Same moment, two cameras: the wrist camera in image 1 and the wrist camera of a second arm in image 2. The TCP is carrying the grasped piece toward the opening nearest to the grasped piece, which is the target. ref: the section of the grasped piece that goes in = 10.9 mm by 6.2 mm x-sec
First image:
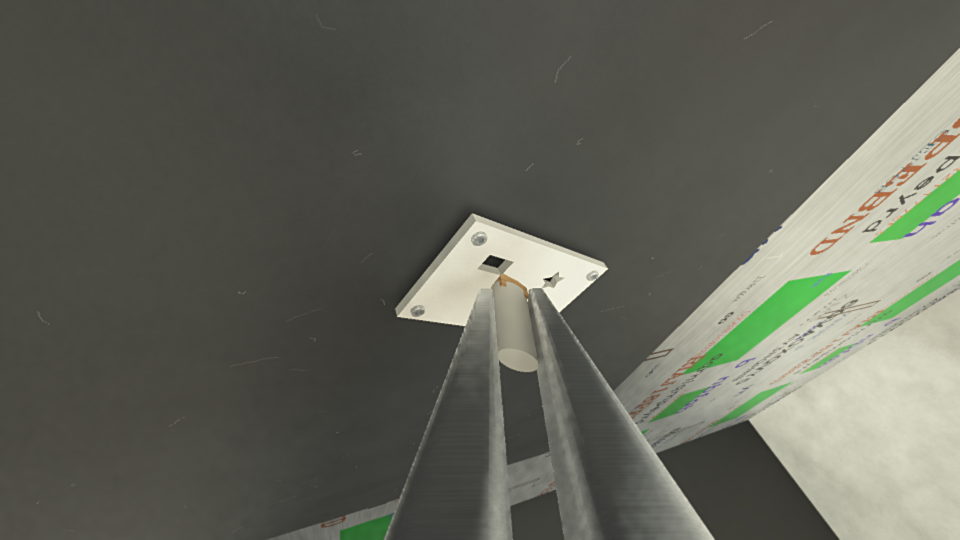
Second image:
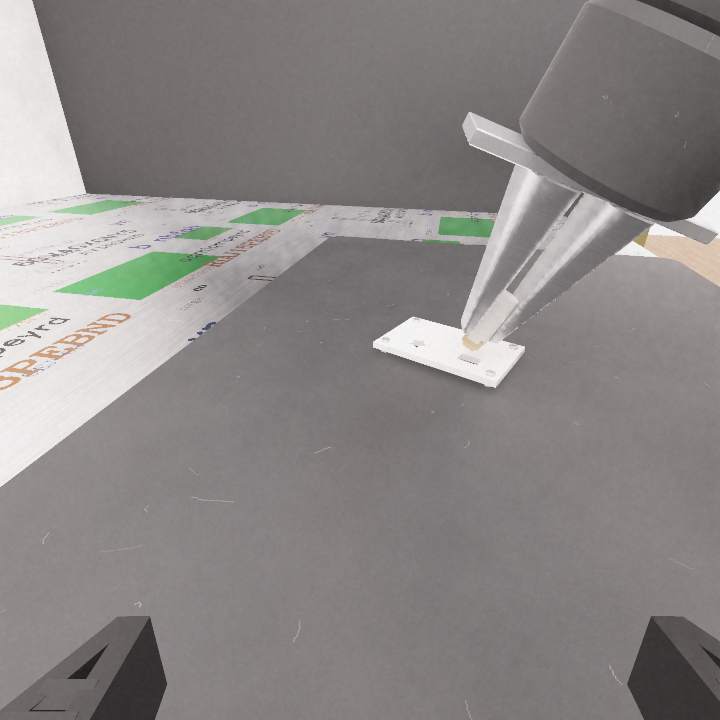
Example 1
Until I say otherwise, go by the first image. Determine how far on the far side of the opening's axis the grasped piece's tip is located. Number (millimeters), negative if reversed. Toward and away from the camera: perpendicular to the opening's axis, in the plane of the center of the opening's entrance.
+1
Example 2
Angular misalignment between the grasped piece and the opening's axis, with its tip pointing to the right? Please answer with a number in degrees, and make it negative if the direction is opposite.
+11
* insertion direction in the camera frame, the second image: [-0.01, 0.88, 0.48]
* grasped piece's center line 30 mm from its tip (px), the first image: [515, 339]
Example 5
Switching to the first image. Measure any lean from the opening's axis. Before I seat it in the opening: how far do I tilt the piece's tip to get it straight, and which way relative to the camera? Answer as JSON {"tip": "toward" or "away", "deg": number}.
{"tip": "toward", "deg": 22}
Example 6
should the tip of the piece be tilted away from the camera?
no
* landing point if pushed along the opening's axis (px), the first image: [499, 264]
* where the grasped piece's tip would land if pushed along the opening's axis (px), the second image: [466, 359]
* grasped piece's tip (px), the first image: [508, 280]
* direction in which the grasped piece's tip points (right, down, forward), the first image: [-0.02, -0.56, 0.83]
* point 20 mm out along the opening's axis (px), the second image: [474, 327]
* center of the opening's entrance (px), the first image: [495, 265]
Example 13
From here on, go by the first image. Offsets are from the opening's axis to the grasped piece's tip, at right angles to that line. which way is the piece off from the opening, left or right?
right
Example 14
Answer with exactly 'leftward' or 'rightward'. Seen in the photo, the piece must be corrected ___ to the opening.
leftward
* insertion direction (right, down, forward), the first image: [-0.34, -0.73, 0.59]
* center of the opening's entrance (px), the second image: [469, 359]
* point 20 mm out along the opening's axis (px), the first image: [517, 308]
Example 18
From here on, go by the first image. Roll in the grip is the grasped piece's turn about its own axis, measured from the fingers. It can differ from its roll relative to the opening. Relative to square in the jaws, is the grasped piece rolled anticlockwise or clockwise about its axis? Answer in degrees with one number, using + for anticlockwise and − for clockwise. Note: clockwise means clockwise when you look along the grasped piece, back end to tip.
-32
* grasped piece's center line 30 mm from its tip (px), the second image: [498, 306]
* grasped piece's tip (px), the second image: [468, 346]
